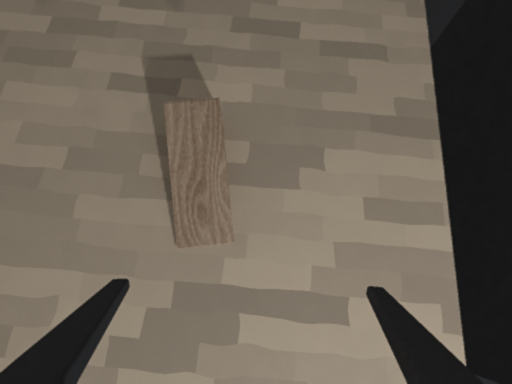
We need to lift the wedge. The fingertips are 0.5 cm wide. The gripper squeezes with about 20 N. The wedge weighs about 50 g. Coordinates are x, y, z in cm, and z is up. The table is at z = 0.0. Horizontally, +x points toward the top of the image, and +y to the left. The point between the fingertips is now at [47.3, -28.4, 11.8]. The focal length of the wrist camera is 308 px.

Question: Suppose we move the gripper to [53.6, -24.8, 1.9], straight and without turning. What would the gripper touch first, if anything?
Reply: Nothing

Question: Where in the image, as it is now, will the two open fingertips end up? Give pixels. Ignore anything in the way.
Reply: [139, 199] and [260, 203]

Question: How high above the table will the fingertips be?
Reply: 1.9 cm
